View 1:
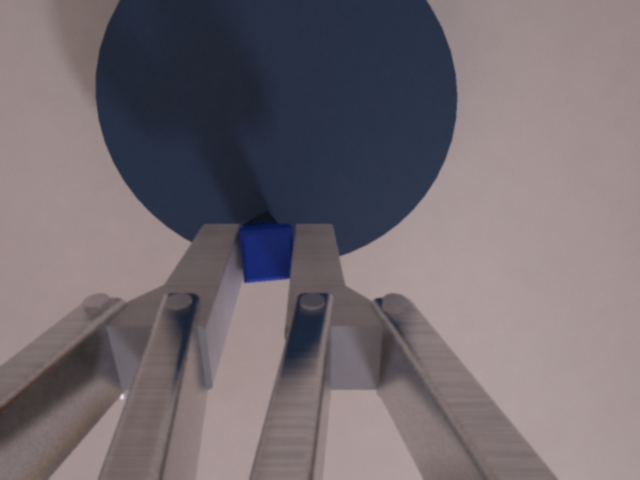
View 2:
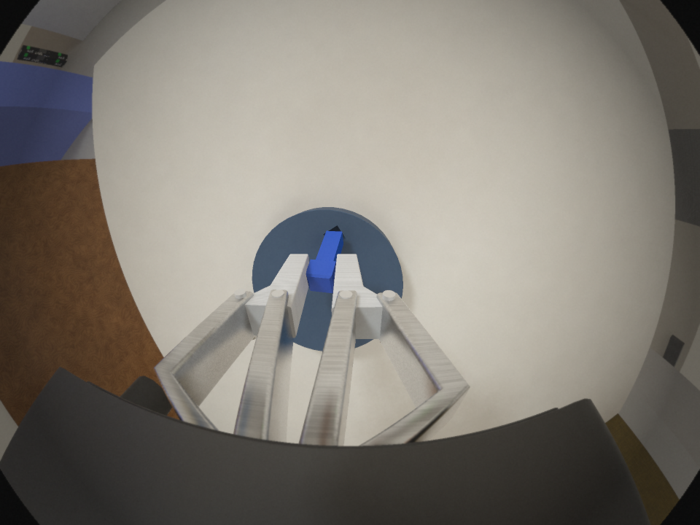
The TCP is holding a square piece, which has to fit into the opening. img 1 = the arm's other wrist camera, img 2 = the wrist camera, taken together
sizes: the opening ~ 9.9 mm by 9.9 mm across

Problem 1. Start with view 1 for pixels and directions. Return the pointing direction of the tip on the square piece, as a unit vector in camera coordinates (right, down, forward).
[-0.17, -0.14, 0.98]
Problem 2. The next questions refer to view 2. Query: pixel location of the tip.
(335, 237)
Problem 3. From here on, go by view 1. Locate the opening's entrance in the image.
(264, 228)
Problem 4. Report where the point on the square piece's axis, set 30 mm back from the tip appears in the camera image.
(267, 252)
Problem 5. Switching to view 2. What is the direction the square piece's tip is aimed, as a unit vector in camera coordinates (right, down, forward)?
[0.17, -0.71, 0.69]
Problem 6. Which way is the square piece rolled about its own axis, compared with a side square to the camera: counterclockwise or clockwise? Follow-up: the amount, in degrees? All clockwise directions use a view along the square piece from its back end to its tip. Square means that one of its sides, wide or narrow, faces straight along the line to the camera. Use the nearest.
Counterclockwise, 19°
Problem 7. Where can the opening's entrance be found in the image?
(334, 236)
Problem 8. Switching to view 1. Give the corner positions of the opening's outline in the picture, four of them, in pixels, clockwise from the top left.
(242, 225), (267, 210), (285, 231), (260, 245)
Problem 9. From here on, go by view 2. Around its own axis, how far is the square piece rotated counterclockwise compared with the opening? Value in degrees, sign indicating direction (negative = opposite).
-33
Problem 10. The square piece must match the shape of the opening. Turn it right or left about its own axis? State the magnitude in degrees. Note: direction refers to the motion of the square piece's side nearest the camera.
Left, 33°
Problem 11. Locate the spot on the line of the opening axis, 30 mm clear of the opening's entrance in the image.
(328, 248)
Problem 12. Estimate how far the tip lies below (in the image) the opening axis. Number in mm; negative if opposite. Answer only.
-0.3
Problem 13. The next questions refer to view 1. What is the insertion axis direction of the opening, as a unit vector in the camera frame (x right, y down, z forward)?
[-0.05, -0.60, 0.80]
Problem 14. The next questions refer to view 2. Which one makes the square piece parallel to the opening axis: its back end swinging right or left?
Right
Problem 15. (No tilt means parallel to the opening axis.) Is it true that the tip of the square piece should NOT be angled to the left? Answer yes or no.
no
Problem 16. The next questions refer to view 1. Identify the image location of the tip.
(261, 236)
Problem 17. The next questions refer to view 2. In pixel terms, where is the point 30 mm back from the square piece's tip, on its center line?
(322, 276)
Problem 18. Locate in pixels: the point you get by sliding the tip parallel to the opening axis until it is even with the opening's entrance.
(335, 236)
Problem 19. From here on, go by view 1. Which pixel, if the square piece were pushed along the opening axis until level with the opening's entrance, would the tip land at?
(262, 229)
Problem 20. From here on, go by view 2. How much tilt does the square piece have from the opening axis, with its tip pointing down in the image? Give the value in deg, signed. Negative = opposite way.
-28
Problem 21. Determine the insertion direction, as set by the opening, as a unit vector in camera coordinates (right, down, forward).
[0.05, -0.29, 0.96]
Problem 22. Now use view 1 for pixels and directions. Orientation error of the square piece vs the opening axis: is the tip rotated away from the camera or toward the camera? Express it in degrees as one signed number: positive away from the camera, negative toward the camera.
29
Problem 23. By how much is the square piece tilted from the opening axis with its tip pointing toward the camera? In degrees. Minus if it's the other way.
-29
